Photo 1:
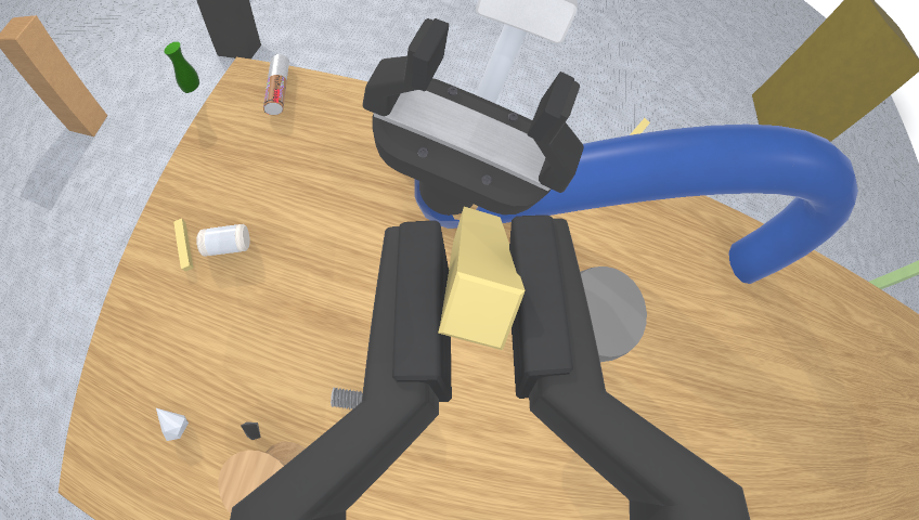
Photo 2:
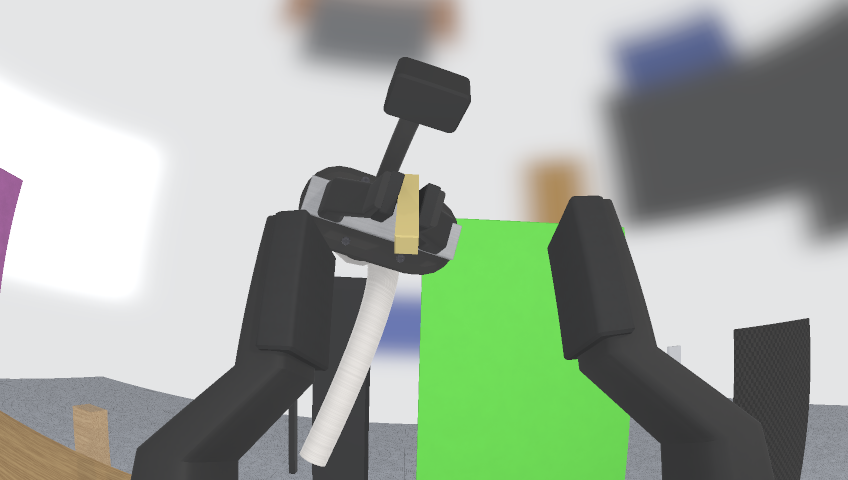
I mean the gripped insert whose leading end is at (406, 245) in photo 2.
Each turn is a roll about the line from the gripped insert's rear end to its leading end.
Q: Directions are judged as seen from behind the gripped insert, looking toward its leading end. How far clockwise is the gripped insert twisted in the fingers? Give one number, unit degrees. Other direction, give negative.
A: 20
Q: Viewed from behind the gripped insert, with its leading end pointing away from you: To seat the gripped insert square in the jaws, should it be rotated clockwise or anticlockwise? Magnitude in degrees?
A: anticlockwise, 20°
